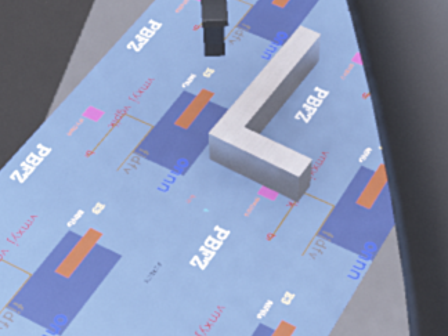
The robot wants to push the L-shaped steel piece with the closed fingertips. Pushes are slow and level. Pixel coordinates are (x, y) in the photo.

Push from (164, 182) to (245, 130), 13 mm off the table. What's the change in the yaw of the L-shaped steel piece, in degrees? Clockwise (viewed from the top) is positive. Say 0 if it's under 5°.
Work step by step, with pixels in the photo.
In the photo, it goes mostly right.
The center of mass is at (267, 115).
The push's line passes through the center of mass.
Pushing right, through the center of mass, slides it with almost no turn.
Answer: 0
